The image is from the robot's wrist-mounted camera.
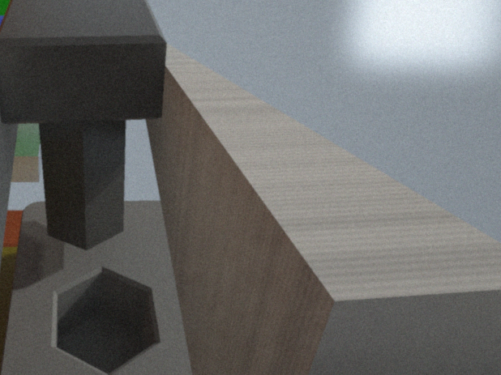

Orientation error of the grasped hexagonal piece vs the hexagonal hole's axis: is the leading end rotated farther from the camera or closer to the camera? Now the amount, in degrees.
0.2° farther
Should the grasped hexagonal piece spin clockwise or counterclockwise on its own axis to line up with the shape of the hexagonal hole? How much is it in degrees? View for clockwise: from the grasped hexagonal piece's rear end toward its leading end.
0.0°
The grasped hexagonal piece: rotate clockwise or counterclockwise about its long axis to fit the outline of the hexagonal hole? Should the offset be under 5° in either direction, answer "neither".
neither
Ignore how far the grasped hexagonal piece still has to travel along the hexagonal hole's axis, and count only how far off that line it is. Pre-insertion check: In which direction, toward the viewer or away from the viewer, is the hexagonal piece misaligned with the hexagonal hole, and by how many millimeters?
Away from the viewer, 19.3 mm
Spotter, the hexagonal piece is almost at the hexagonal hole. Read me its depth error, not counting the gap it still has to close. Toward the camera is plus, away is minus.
-19.3 mm
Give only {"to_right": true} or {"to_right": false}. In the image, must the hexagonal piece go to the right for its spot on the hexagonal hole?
{"to_right": true}
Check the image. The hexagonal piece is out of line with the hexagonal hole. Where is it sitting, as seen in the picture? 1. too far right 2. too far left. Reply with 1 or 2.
2
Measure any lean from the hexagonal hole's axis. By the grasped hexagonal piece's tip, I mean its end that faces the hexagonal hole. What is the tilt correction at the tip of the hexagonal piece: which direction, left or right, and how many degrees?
Left, 3.1°
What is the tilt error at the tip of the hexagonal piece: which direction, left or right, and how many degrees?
Right, 3.1°
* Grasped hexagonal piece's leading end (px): (85, 217)
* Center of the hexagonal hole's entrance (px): (104, 315)
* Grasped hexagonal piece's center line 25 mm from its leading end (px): (82, 129)
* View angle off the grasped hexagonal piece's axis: 45.7°
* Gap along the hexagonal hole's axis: 8.1 mm
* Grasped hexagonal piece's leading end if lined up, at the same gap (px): (106, 289)
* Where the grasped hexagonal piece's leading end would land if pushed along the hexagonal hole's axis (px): (84, 242)
